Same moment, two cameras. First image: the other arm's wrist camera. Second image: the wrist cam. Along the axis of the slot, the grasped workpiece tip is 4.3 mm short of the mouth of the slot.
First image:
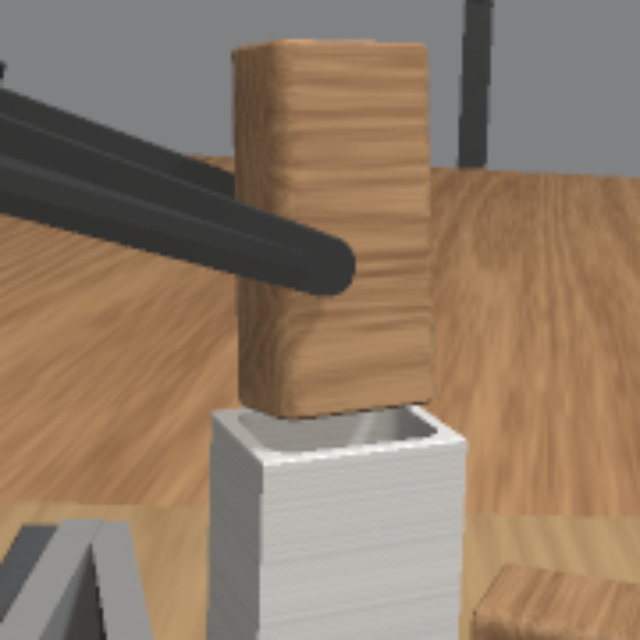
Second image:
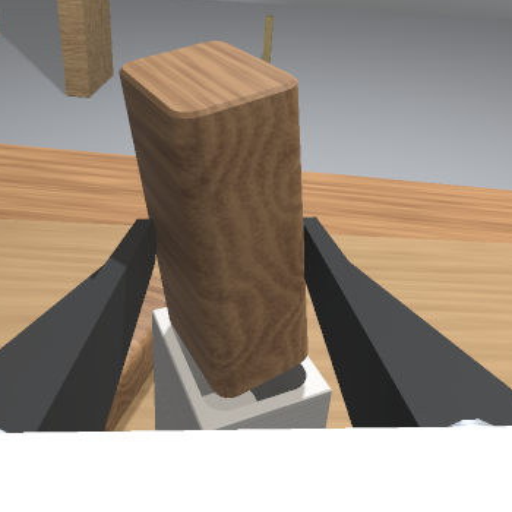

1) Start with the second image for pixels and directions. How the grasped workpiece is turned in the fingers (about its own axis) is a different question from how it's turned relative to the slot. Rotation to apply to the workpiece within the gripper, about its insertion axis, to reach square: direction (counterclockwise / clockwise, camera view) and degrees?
clockwise, 27.6°
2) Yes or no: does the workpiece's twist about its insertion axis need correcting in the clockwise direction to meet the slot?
Yes
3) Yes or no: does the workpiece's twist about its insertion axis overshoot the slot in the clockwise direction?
No
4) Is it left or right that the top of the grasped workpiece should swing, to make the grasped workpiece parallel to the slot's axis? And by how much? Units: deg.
Right, 7.5 degrees
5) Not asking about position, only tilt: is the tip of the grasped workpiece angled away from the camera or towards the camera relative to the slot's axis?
Away
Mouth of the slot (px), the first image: (336, 424)
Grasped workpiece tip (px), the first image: (337, 403)
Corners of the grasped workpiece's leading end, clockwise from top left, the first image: (237, 404), (379, 387), (437, 402), (288, 422)
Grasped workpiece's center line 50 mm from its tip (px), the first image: (332, 160)
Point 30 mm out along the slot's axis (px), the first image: (341, 281)
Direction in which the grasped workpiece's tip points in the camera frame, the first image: [0.02, 1.00, 0.00]
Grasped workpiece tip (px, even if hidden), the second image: (235, 334)
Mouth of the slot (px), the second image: (235, 346)
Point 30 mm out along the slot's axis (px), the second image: (240, 254)
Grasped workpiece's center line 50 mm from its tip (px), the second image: (214, 172)
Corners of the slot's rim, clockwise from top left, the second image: (165, 314), (253, 292), (314, 383), (210, 416)
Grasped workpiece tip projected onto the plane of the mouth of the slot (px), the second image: (234, 346)
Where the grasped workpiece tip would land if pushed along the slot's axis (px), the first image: (336, 424)
